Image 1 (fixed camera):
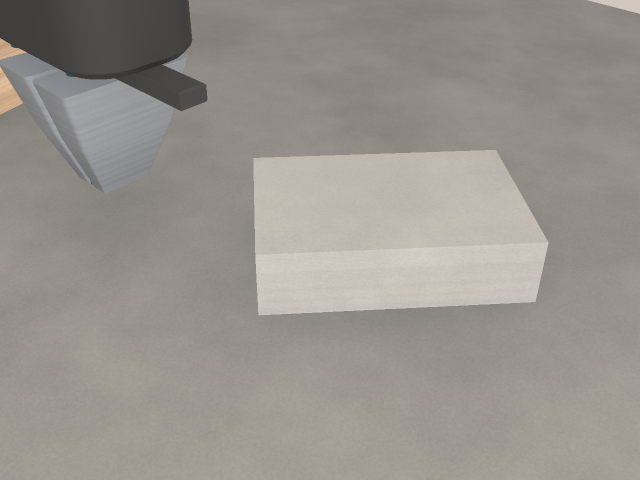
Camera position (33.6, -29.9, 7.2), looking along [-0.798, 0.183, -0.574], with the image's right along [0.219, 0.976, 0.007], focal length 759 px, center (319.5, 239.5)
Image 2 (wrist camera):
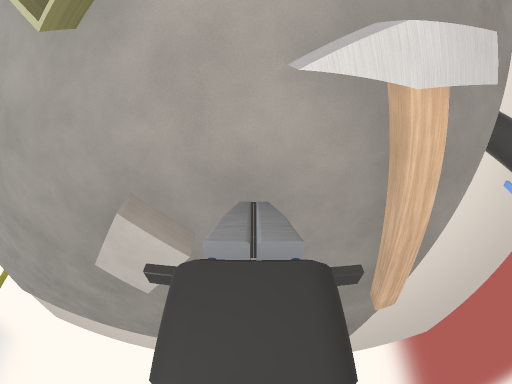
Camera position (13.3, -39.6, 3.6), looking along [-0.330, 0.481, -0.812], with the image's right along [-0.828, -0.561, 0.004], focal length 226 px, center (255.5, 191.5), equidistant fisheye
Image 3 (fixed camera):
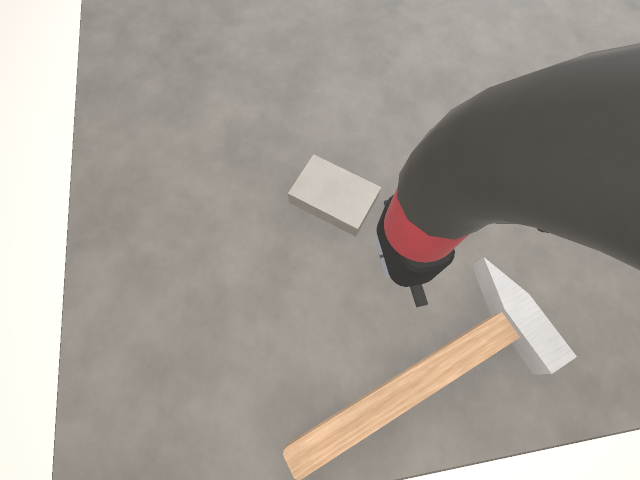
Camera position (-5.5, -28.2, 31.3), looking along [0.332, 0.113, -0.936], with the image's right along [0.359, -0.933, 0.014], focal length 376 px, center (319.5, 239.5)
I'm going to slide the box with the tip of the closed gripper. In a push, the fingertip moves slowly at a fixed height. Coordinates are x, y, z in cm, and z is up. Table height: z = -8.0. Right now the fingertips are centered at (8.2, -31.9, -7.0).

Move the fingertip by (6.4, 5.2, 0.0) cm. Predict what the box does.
It slides, and turns counterclockwise by about 20° (seen from above).

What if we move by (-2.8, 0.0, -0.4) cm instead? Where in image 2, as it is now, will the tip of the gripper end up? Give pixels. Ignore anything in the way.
(288, 225)

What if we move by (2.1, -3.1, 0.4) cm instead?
(252, 162)
